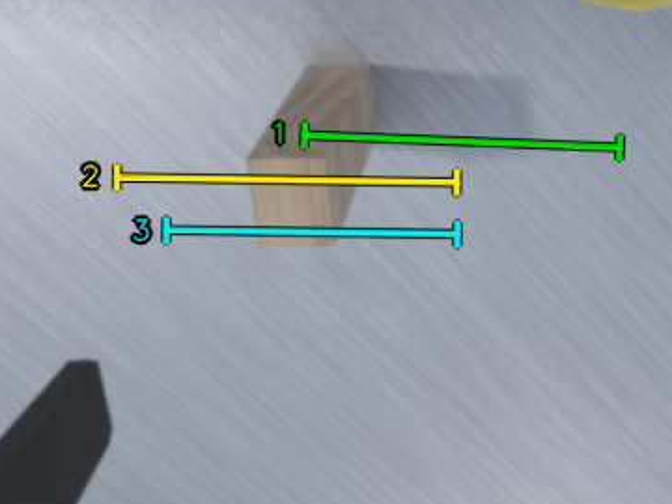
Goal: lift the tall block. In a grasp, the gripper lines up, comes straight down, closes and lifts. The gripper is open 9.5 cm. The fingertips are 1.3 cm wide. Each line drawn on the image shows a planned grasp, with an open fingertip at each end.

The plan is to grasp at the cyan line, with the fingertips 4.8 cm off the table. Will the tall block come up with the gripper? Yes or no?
No
